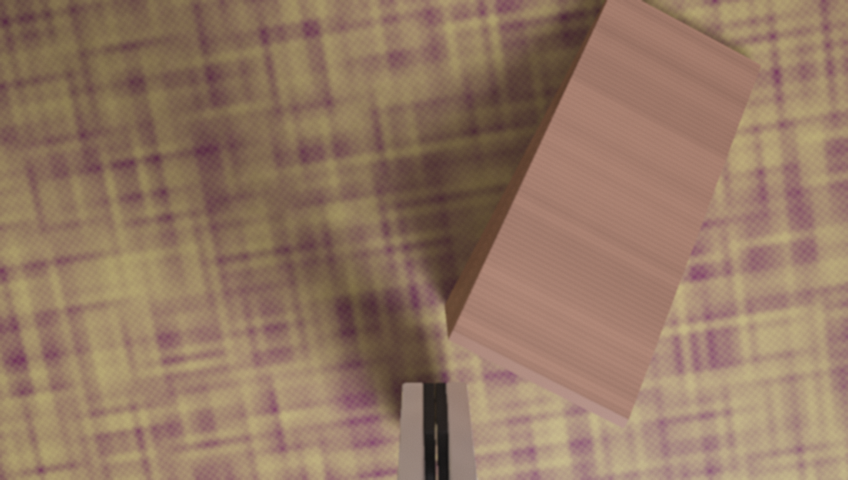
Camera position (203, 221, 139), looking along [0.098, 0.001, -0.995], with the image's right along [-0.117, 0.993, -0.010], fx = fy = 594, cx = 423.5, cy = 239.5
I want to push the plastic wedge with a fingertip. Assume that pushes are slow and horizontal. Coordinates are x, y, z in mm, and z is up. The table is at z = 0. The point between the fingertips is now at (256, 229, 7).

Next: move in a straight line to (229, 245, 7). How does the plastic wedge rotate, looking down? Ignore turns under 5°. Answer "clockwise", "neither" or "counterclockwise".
neither

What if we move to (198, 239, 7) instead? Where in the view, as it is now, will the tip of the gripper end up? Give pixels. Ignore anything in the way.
(513, 167)

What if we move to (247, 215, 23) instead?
(372, 392)

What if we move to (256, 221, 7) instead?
(401, 412)
